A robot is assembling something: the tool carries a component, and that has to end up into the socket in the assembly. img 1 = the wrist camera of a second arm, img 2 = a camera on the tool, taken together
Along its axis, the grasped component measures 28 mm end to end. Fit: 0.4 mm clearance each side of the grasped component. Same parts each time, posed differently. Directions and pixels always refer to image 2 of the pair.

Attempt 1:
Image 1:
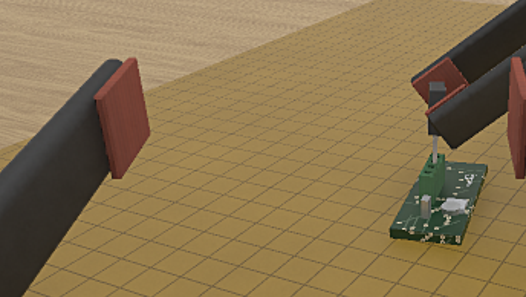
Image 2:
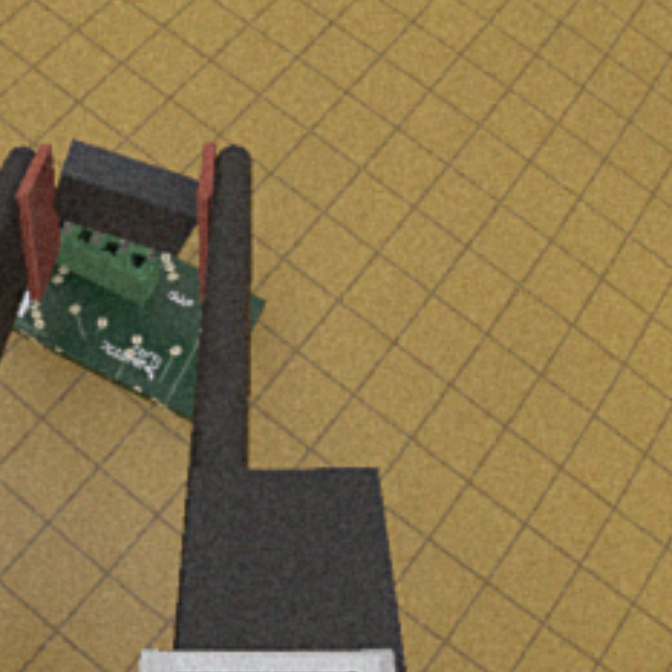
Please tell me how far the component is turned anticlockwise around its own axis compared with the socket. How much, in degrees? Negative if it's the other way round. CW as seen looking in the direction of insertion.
13

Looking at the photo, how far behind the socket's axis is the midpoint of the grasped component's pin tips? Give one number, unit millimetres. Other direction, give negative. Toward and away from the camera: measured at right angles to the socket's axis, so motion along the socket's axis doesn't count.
-1.5

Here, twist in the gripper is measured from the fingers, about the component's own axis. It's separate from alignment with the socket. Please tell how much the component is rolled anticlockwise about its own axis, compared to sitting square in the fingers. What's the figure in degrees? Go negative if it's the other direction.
-13

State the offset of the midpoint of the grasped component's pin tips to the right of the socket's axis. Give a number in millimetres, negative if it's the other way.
1.8

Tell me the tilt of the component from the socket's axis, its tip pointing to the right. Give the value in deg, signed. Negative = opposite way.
-8
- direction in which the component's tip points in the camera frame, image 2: [-0.27, 0.37, 0.89]
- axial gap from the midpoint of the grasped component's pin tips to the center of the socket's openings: 1.6 mm

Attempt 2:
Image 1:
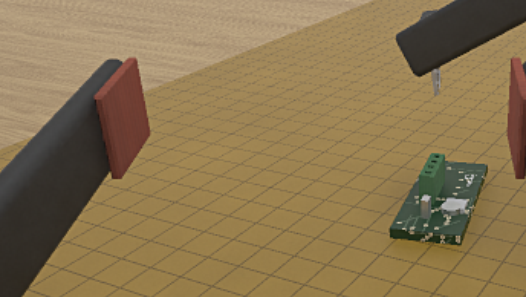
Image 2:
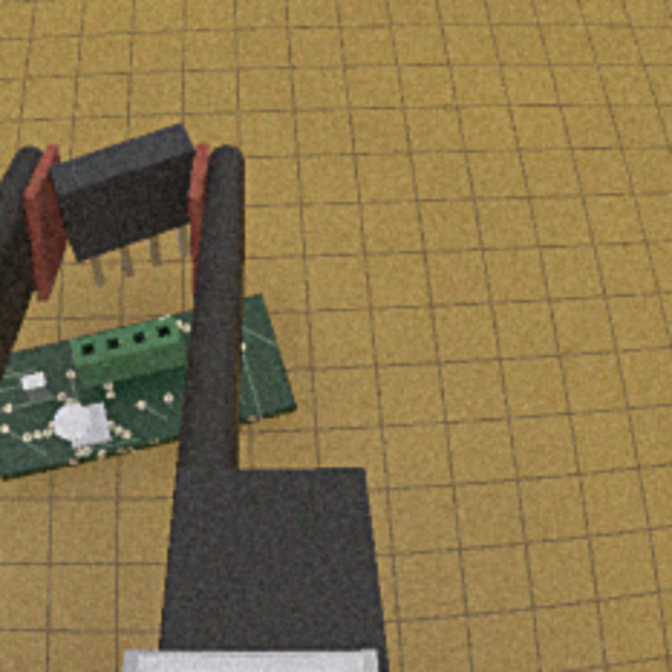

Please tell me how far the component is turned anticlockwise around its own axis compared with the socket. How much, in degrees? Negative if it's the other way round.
8

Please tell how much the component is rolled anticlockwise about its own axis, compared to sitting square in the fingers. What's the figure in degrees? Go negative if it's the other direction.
23

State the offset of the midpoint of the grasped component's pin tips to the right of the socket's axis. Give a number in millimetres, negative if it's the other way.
6.3
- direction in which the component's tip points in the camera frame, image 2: [0.03, 0.62, 0.78]
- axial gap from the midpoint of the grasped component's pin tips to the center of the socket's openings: 28.6 mm

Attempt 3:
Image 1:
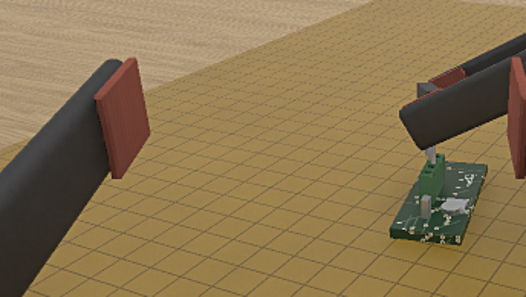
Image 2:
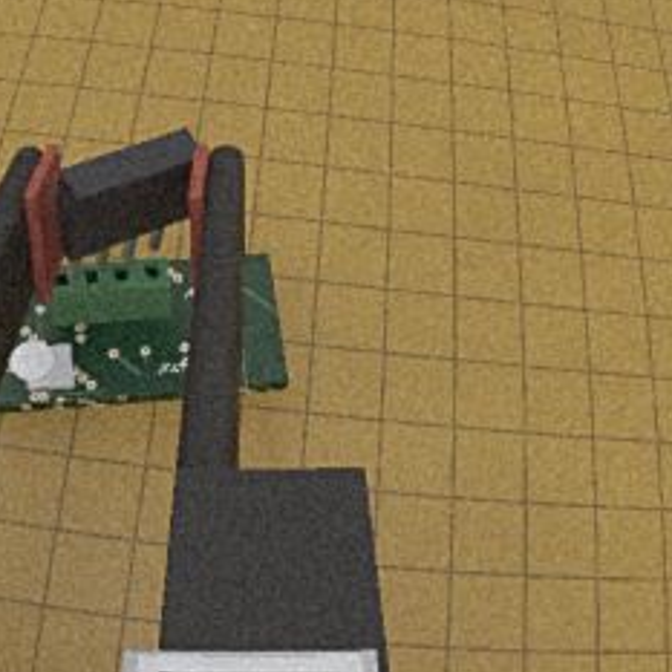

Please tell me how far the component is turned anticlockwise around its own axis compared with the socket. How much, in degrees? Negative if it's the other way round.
24

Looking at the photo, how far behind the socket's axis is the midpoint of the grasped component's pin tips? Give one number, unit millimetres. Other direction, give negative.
1.4

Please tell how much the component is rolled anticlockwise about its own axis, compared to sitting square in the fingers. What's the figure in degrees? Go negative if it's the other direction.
32

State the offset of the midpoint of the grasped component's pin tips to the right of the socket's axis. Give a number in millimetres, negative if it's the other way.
1.5

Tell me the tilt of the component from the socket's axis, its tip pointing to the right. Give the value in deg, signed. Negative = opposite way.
-10
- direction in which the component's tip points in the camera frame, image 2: [-0.22, 0.57, 0.79]
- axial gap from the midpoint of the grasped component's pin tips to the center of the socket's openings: 1.6 mm
